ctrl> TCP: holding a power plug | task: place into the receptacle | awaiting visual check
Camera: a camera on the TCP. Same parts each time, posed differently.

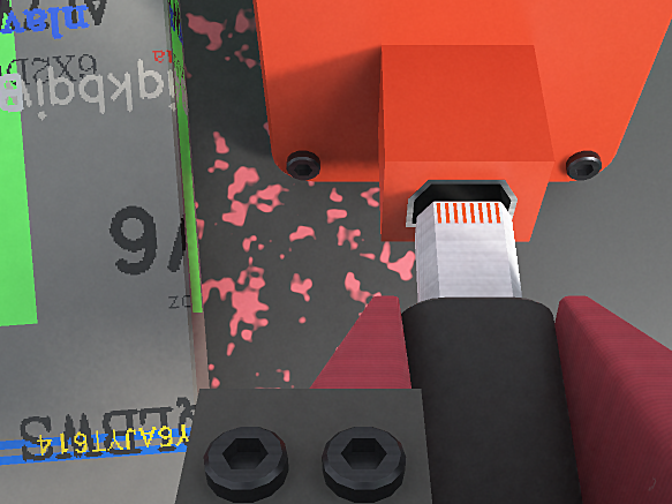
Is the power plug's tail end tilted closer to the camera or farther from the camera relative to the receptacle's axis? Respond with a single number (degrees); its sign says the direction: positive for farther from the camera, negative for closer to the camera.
0

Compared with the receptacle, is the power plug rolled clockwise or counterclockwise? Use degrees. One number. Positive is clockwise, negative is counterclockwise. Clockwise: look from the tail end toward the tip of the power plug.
0
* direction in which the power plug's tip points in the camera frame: [0.00, -0.86, 0.51]

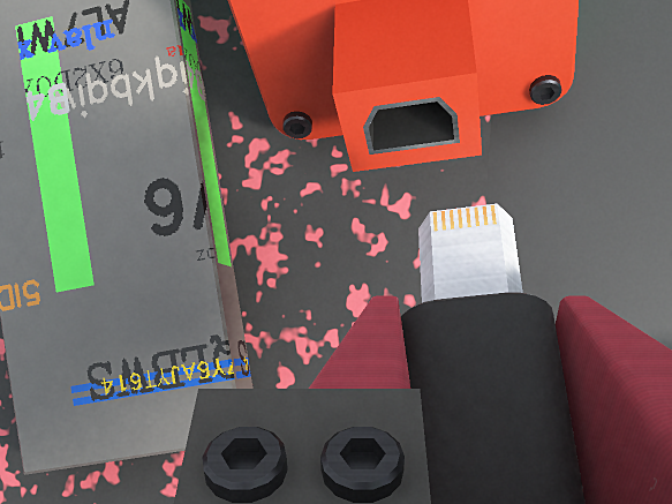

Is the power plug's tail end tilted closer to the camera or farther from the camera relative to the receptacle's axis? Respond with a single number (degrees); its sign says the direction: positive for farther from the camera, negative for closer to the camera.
-2

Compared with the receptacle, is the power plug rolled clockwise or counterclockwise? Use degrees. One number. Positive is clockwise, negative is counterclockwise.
0
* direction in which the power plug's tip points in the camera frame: [0.01, -0.82, 0.57]

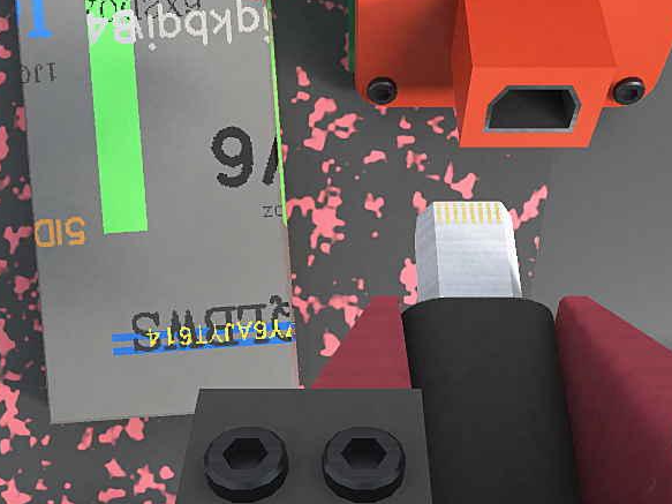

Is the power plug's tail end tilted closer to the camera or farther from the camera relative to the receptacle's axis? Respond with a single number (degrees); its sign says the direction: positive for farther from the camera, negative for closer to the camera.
0

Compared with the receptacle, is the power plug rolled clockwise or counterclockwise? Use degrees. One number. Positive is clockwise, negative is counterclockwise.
0
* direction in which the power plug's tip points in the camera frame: [0.00, -0.86, 0.51]

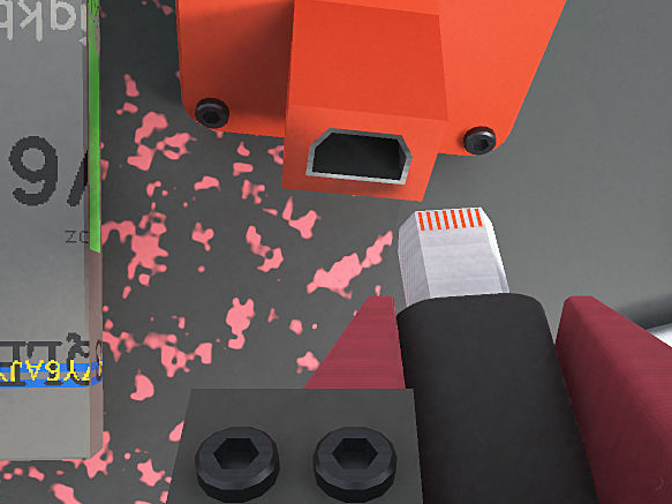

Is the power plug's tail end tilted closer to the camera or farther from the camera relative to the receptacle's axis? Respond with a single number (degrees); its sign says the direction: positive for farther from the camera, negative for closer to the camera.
-5

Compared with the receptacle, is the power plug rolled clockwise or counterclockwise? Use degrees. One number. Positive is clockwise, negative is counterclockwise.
-8
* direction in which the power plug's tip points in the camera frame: [-0.08, -0.80, 0.59]
